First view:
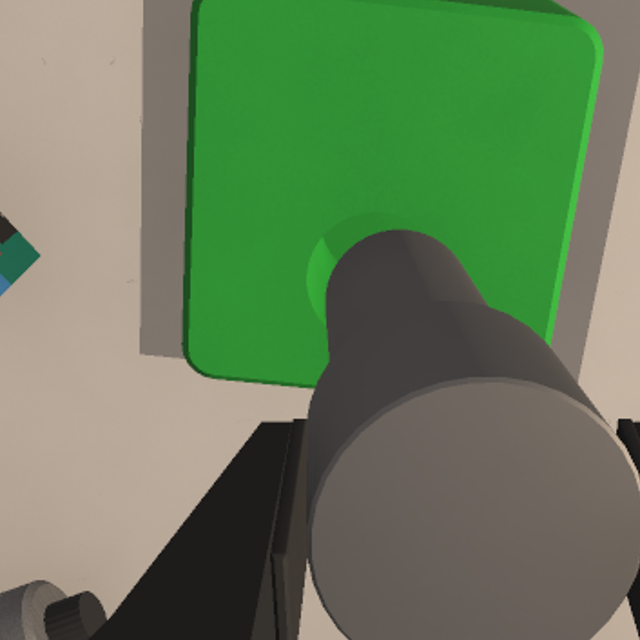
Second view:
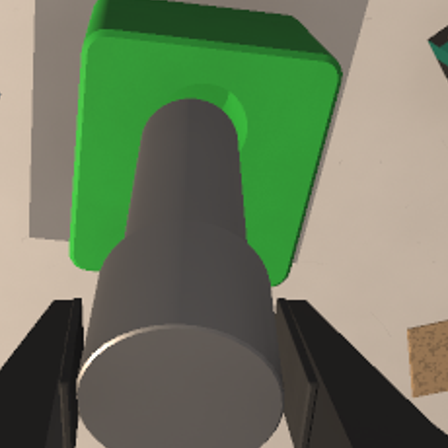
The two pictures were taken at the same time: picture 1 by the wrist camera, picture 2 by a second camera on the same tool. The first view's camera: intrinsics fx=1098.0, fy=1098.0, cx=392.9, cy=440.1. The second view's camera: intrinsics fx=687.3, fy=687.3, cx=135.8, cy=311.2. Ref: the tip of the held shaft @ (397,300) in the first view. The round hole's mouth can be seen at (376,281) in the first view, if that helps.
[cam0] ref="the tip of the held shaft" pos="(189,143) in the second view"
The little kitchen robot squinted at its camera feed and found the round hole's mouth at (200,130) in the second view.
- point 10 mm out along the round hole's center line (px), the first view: (376,296)
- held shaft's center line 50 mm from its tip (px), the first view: (422,374)
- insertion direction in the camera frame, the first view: [0.00, -0.44, 0.90]
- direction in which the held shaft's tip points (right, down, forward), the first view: [-0.08, -0.36, 0.93]
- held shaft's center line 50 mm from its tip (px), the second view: (185,229)
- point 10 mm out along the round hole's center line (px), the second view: (203,141)
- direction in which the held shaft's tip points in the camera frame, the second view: [0.08, -0.62, 0.78]
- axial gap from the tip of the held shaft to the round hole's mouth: 11.7 mm
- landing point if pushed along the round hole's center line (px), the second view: (186,130)
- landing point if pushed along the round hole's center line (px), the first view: (397,282)
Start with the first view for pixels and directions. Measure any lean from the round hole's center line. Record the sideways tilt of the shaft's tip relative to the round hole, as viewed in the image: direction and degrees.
Left, 4°
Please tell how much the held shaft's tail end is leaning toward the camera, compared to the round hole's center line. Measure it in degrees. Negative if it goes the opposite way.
5
